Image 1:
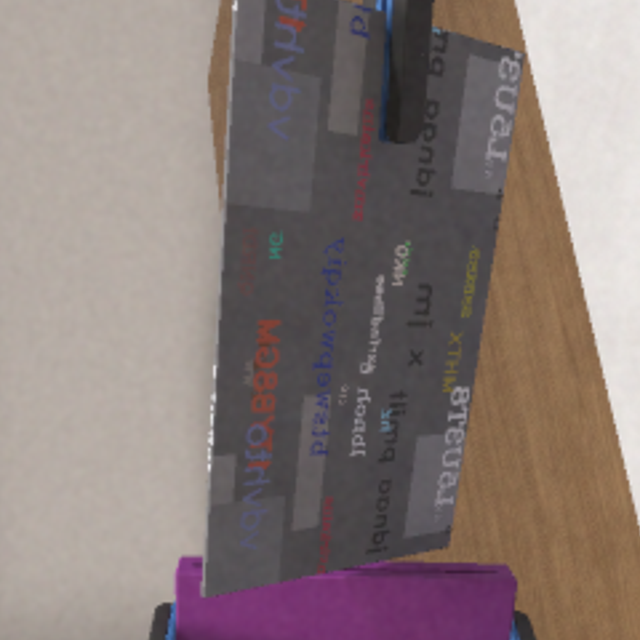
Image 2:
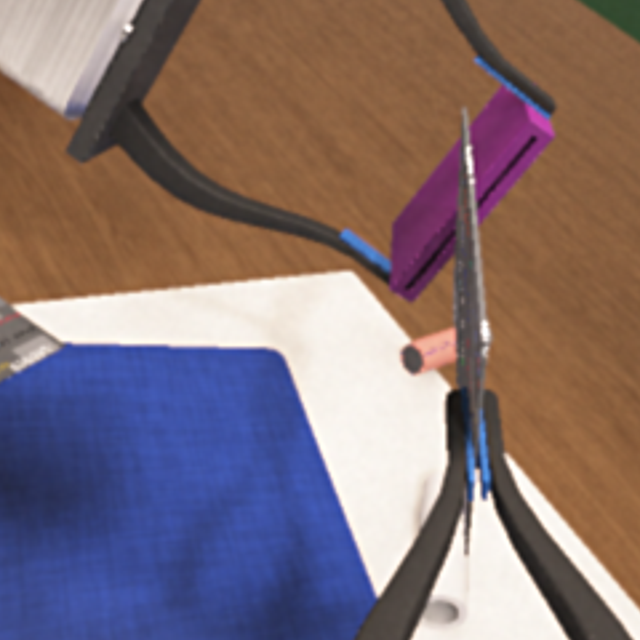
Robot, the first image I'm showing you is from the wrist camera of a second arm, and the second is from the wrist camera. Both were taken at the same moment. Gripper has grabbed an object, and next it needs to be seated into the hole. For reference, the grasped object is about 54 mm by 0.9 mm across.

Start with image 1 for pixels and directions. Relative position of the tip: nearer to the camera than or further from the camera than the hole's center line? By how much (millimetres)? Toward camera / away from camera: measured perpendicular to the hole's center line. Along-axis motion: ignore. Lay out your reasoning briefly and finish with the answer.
Image 1: tip at (337, 569), hole at (346, 567)
Image 2: tip at (459, 206), hole at (467, 217)
Let g be the gap along the axis, d the offset away from image 1's camera, and s the offset to the right in image 1
s ≈ -1.5 mm
In image 1 it looks -0.4 mm out along the axis: 0.91 g + 0.4 d = -0.4
In image 2 it looks -1.9 mm across the axis (right is positive): 0.66 d - 0.75 s = -1.9
Solving: g = 1.6 mm, d = -4.6 mm
So: 4.6 mm nearer
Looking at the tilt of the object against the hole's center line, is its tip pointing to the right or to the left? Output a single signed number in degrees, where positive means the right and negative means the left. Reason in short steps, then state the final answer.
Tip at (337, 569)
50 mm back along its center line: (370, 276)
If it were straight, that would be at (354, 275)
The difference has a component of 15.9 px to the right
At about 6.42 px/mm, that's 15.9 / 6.42 = 2.5 mm
Its tail end leans asin(2.5 / 50) = 3° that way, so its tip points to the left
So: -3
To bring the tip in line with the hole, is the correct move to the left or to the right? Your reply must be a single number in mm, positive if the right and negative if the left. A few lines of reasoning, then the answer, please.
Tip at (337, 569), hole at (346, 567)
Gap along the axis ≈ 1.6 mm
Pushed straight in, it lands at (337, 577)
Its miss has a component of 8.6 px to the left
Scale that way ≈ 5.6 px/mm
Offset = 8.6 / 5.6 = 1.5 mm
So: +1.5
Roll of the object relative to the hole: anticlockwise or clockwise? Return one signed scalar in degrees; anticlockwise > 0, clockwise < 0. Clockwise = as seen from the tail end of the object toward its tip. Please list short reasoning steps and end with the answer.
Across its tip, its midline runs from (210, 596) to (442, 548)
Matched to the hole, that would run from (191, 559) to (481, 580)
So it's rolled about 34° anticlockwise
So: +34
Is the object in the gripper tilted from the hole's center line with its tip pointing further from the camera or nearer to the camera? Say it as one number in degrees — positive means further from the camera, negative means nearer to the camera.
-1
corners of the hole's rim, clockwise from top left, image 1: (200, 562), (490, 569), (492, 573), (199, 565)
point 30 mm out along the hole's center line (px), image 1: (356, 405)
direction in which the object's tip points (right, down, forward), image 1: [-0.09, 0.94, 0.32]
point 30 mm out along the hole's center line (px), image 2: (475, 280)
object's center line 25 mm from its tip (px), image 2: (462, 261)
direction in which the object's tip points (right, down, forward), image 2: [-0.02, -0.60, 0.80]
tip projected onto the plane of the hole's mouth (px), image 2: (458, 203)
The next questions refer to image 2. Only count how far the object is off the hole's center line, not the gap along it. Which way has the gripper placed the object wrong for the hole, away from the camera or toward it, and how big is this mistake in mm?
Toward the camera, 4.4 mm.
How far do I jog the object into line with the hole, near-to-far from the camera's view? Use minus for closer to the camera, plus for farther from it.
+4.4 mm
